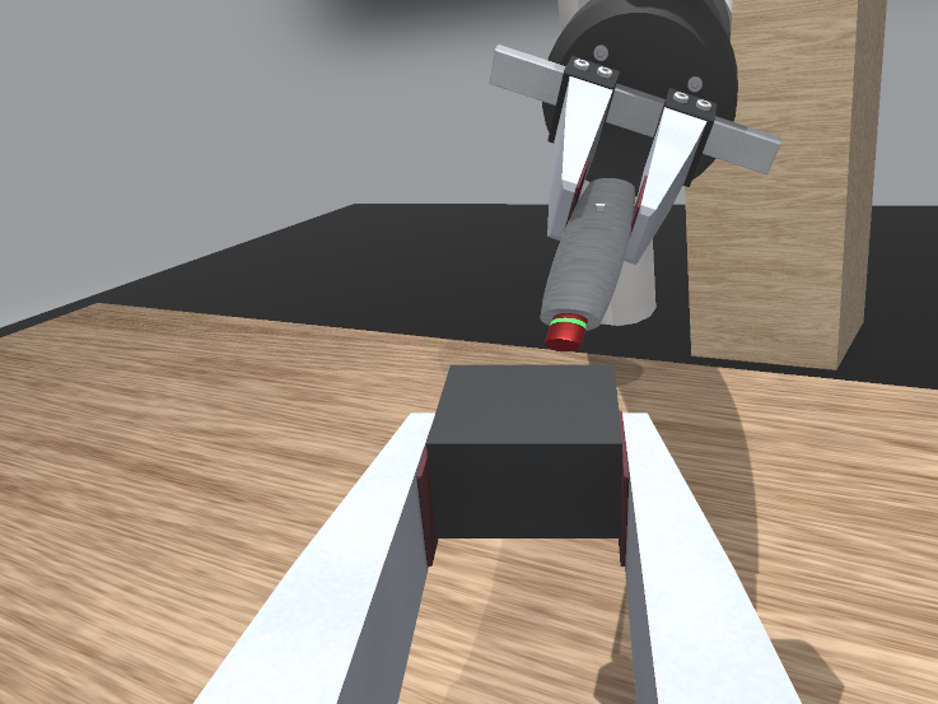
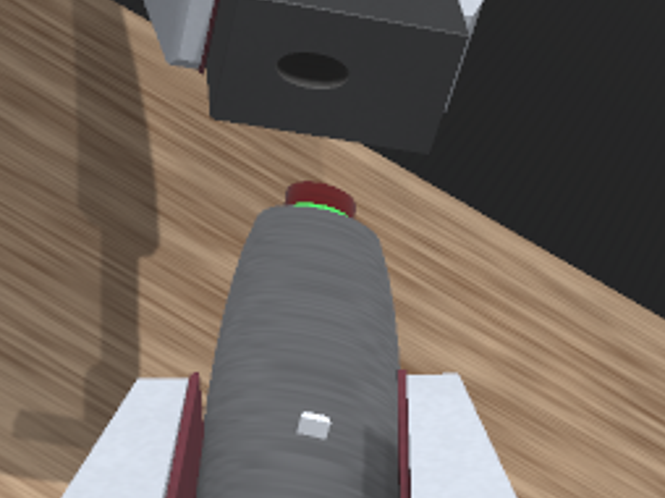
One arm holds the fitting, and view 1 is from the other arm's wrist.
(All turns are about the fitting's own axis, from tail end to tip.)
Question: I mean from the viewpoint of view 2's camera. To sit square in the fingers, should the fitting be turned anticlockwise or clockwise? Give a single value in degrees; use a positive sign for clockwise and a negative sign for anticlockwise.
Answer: -15

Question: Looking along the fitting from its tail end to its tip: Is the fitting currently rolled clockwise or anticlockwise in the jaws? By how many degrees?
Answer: clockwise, 15 degrees

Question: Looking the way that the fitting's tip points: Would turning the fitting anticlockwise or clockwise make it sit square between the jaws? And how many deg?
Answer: anticlockwise, 15 degrees

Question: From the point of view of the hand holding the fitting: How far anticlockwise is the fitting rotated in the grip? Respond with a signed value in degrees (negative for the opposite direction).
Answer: -15
